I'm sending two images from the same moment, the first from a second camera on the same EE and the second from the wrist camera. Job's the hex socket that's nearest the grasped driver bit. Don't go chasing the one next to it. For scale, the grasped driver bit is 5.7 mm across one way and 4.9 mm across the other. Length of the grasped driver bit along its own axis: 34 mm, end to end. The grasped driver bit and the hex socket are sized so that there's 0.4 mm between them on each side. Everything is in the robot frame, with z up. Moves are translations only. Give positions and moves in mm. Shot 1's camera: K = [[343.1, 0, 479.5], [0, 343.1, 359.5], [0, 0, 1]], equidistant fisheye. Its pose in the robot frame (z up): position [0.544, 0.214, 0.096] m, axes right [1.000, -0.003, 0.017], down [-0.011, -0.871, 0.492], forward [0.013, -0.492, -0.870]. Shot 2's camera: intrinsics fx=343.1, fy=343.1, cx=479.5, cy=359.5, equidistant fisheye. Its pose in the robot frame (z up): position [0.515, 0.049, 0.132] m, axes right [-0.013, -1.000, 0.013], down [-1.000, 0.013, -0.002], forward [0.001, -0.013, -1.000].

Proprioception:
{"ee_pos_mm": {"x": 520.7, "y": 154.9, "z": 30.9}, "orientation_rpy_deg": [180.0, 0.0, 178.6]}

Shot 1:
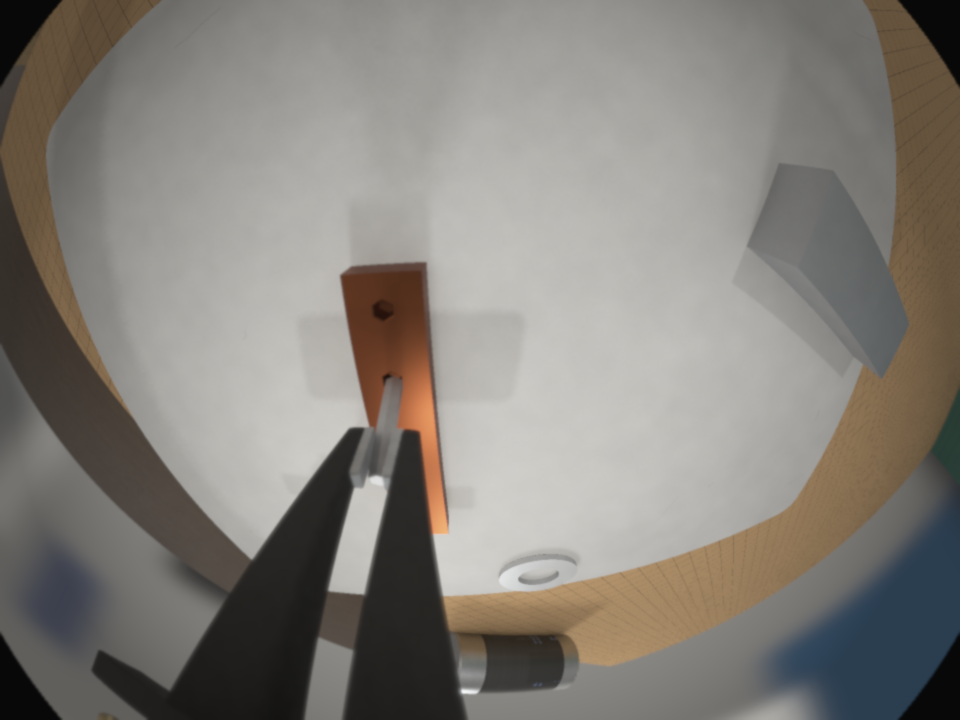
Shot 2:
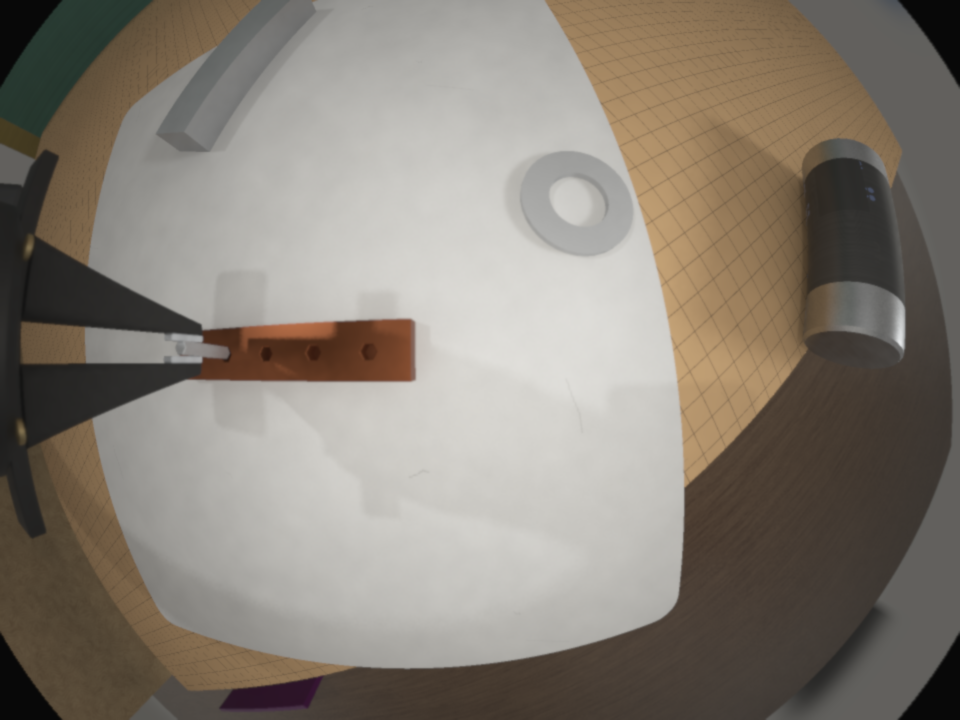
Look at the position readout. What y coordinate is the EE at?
154.9 mm
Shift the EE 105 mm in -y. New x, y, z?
{"x": 520.7, "y": 49.9, "z": 30.9}
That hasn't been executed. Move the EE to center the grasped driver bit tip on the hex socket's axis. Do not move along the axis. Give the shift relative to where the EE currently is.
{"x": -0.9, "y": -0.1, "z": 0.0}
